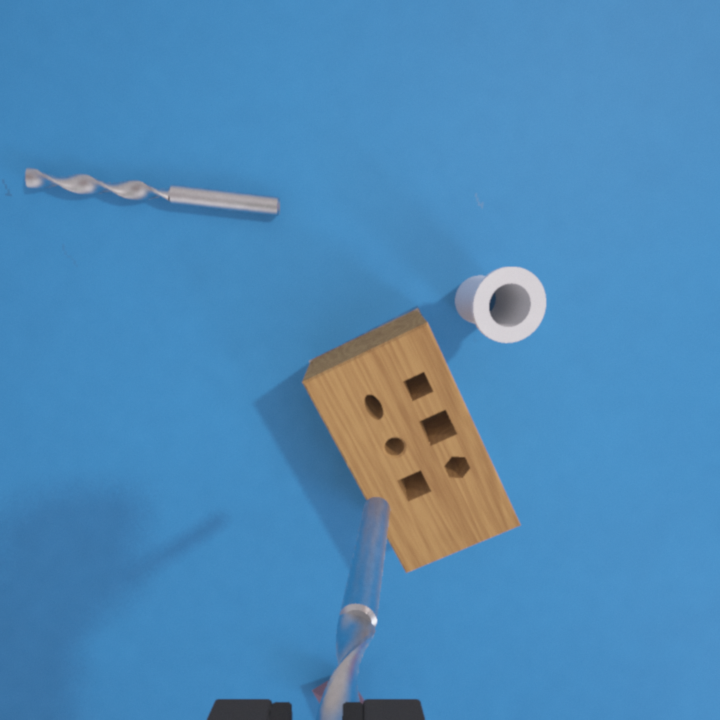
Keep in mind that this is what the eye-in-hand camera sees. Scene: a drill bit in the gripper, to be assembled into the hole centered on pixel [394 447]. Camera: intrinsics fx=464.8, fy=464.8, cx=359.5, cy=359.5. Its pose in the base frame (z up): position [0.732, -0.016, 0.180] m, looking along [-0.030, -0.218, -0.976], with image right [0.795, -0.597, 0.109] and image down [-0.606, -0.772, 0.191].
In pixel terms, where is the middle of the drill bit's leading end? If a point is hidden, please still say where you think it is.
(377, 507)

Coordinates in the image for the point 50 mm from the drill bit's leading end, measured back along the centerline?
(346, 686)

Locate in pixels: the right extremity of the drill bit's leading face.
(387, 506)

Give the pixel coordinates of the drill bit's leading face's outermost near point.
(376, 497)

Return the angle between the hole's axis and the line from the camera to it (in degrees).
25°

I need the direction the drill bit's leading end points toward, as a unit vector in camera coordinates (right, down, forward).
[0.13, -0.23, 0.96]

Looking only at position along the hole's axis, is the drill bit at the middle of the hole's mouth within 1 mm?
No

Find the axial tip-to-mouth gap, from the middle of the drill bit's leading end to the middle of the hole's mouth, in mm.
43 mm

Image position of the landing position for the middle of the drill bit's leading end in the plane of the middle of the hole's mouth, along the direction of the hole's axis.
(372, 438)

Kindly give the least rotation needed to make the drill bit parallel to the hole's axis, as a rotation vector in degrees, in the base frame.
[5, 6, 0]

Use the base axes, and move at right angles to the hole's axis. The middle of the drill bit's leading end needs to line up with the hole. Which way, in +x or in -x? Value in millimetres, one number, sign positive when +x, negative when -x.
+4

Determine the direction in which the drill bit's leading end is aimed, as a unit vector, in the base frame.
[0.21, -0.11, -0.97]

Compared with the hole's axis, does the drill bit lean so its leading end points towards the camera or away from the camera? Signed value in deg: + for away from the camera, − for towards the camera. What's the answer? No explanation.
+2

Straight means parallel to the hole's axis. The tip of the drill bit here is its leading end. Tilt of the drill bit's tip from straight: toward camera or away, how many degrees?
Away, 2°

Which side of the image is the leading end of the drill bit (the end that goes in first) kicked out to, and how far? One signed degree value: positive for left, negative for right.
-7°

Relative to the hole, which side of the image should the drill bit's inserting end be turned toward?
Left

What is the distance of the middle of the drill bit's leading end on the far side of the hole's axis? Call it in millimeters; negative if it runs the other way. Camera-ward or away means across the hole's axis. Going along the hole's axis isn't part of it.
-4
